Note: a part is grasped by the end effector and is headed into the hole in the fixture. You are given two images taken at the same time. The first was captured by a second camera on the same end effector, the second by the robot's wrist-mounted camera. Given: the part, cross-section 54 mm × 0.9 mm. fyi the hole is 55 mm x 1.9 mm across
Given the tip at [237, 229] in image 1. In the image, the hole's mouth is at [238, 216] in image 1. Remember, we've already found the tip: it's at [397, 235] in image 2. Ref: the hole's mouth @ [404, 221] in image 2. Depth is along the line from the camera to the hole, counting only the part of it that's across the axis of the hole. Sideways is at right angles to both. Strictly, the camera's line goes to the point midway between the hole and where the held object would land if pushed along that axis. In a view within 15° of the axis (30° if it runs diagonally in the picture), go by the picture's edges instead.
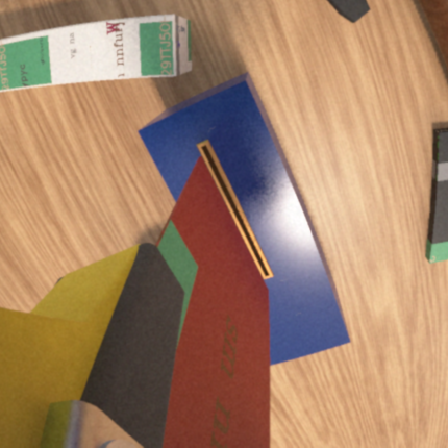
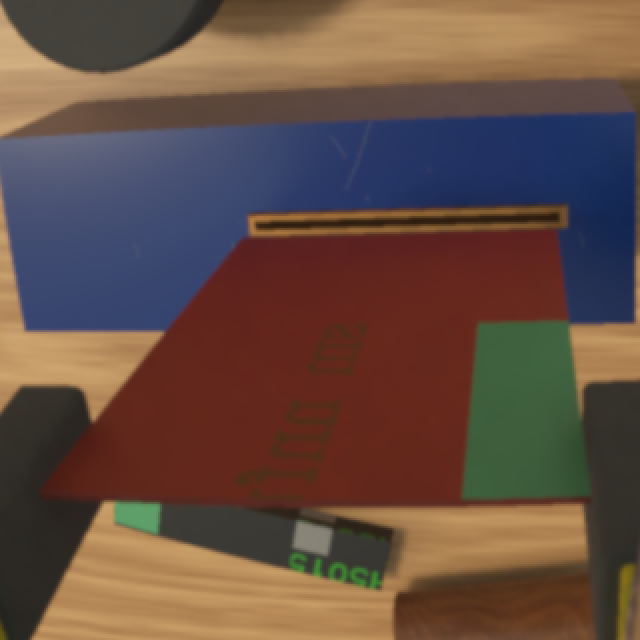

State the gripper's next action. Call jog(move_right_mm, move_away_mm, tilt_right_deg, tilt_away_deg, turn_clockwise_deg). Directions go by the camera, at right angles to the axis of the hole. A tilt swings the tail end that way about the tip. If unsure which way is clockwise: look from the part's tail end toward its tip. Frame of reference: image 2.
jog(0.4, 0.0, 0, 0, 0)
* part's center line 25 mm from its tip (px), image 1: [232, 274]
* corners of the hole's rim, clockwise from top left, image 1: [201, 148], [206, 145], [269, 274], [264, 276]
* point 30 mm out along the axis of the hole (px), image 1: [232, 266]
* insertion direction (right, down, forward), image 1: [0.09, -0.41, 0.91]
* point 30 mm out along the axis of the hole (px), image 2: [383, 278]
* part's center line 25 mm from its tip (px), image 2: [378, 285]
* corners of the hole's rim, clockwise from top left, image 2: [256, 220], [557, 212], [557, 222], [257, 230]
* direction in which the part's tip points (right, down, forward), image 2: [0.01, -0.28, 0.96]
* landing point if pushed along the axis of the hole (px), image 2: [402, 221]
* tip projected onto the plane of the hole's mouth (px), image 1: [238, 217]
